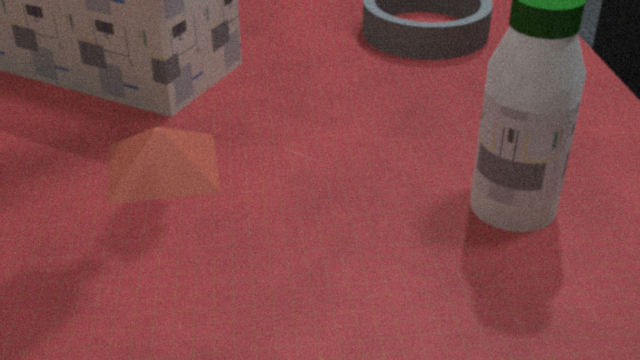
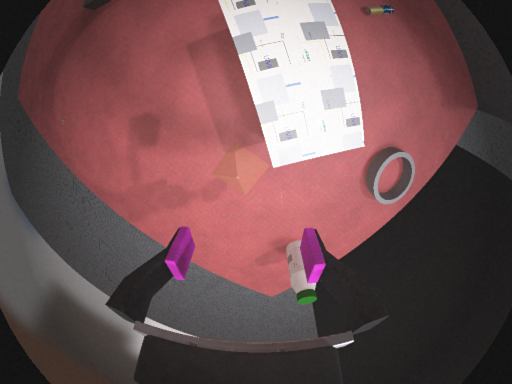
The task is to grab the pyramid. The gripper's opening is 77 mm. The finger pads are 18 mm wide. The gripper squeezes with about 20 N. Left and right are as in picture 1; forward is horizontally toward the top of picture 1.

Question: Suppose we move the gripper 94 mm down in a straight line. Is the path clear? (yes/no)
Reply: yes
